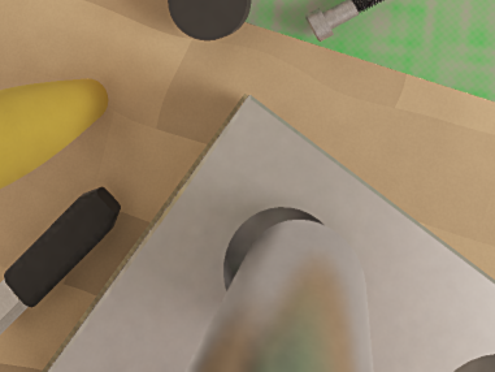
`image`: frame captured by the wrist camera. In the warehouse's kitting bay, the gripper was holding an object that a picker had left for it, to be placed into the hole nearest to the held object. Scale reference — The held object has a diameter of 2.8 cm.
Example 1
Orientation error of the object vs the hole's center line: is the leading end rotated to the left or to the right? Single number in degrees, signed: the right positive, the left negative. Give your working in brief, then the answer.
Leading end at (303, 281)
30 mm back along its center line: (291, 338)
If it were straight, that would be at (323, 324)
The difference has a component of 31.3 px to the left
At about 5.51 px/mm, that's 31.3 / 5.51 = 5.7 mm
Its back end leans asin(5.7 / 30) = 11° that way, so its leading end points to the right
Final answer: 11
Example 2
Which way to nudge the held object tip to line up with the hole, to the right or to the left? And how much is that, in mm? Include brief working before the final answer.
Leading end at (303, 281), hole at (283, 271)
Gap along the axis ≈ 5.6 mm
Pushed straight in, it lands at (300, 274)
Its miss has a component of 16.4 px to the right
Scale that way ≈ 4.19 px/mm
Offset = 16.4 / 4.19 = 3.9 mm
Final answer: Left, 3.9 mm
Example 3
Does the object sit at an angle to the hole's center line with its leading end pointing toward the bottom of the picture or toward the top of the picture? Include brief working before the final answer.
Leading end at (303, 281)
30 mm back along its center line: (291, 338)
If it were straight, that would be at (323, 324)
The difference has a component of 15.2 px toward the bottom of the picture
At about 6.06 px/mm, that's 15.2 / 6.06 = 2.5 mm
Its back end leans asin(2.5 / 30) = 5° that way, so its leading end points toward the top of the picture
Final answer: Up
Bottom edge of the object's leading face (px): (305, 336)
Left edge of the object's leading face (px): (251, 277)
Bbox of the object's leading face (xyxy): [251, 226, 356, 336]
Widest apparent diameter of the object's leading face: 113 px
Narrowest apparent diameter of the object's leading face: 102 px
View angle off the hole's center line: 14°
